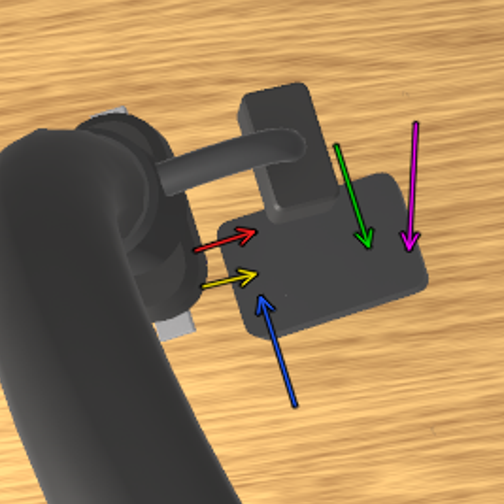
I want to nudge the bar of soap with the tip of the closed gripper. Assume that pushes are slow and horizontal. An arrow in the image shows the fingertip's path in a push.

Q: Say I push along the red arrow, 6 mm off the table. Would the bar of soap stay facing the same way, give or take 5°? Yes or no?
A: No
